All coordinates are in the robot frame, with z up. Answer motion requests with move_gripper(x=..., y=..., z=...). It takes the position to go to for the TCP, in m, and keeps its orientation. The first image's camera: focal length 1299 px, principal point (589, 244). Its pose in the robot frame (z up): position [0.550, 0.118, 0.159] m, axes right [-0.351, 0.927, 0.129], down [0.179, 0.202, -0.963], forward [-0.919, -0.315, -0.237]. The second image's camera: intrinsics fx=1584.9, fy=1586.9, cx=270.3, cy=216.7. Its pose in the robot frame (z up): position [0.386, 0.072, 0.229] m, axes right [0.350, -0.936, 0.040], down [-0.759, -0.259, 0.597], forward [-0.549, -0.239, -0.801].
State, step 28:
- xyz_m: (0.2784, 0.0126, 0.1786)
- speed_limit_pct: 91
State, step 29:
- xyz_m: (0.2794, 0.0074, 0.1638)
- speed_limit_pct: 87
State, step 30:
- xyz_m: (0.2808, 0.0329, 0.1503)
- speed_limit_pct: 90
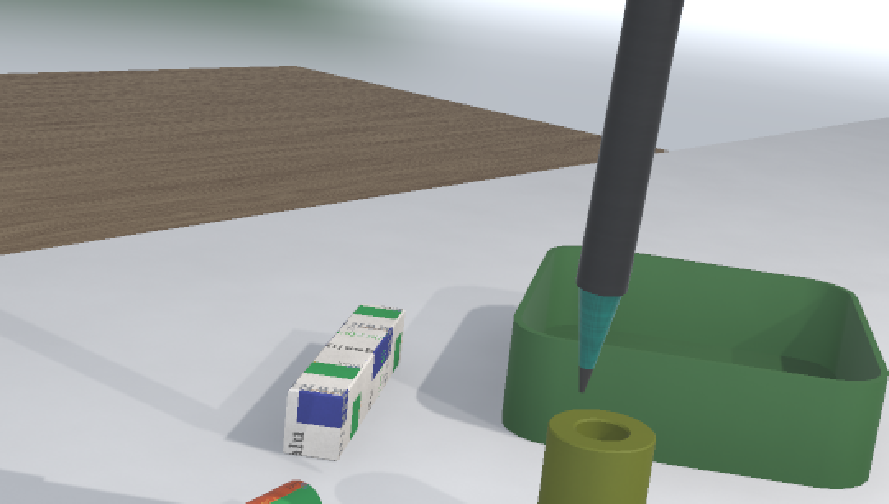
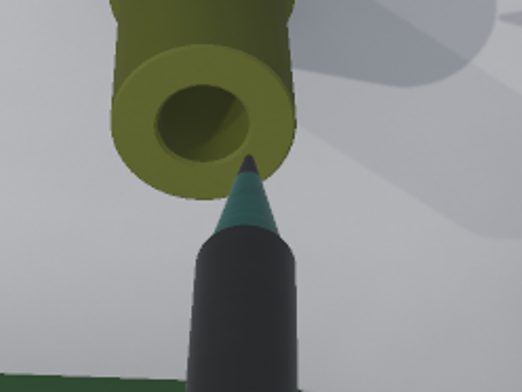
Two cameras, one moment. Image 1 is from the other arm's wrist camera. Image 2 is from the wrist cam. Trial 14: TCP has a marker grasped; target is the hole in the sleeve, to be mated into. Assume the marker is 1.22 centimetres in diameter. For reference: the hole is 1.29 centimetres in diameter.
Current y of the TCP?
0.0329

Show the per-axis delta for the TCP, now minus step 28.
(0.0024, 0.0203, -0.0283)

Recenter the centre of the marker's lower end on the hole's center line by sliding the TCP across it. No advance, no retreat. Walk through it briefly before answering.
Now at (0.2808, 0.0329, 0.1503)
Move by (-0.0028, 0.0055, 0.0000)
x: 0.2808 - 0.0028 = 0.2780
y: 0.0329 + 0.0055 = 0.0384
z: 0.1503 + 0.0000 = 0.1503
So: move_gripper(x=0.2780, y=0.0384, z=0.1503)
